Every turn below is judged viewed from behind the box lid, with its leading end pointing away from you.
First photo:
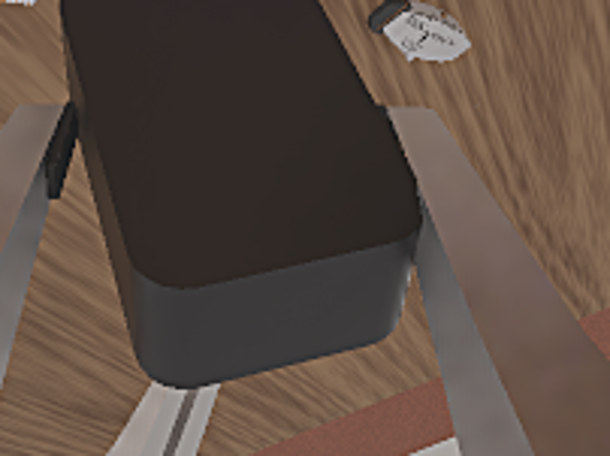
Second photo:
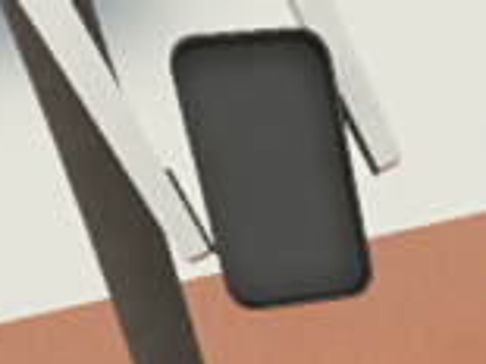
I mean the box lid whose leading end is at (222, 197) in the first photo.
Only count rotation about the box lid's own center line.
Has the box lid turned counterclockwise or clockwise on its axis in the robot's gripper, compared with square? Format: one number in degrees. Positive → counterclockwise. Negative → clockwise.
17

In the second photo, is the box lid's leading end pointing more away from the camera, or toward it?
Toward

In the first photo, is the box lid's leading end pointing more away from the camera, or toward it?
Away
